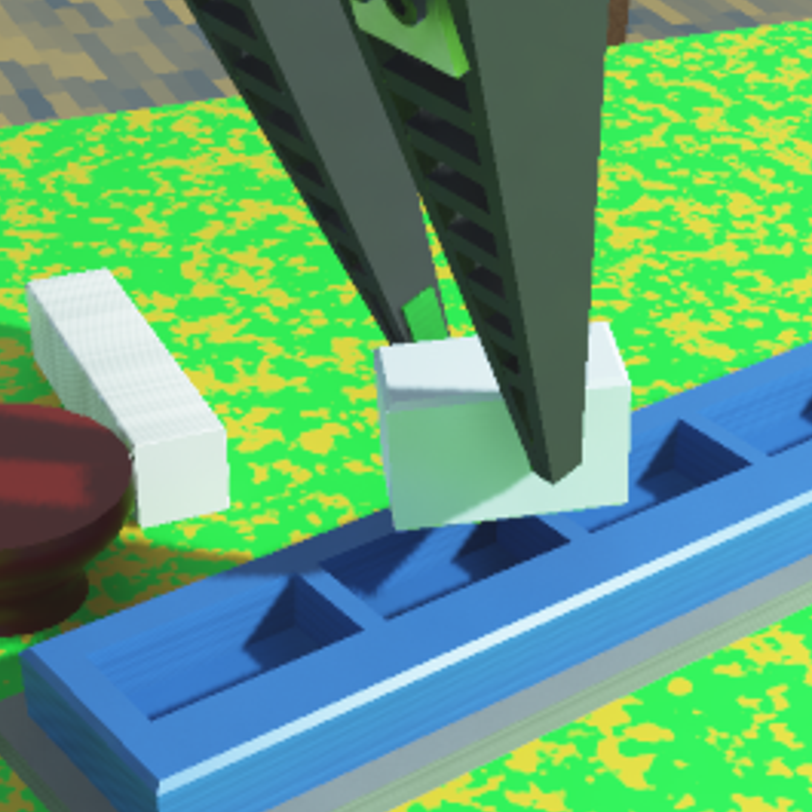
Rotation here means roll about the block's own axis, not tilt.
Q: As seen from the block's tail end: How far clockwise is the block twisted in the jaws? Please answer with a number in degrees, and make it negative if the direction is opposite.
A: 30

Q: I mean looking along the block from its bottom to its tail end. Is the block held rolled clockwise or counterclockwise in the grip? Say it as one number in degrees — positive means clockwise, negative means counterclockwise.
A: -30
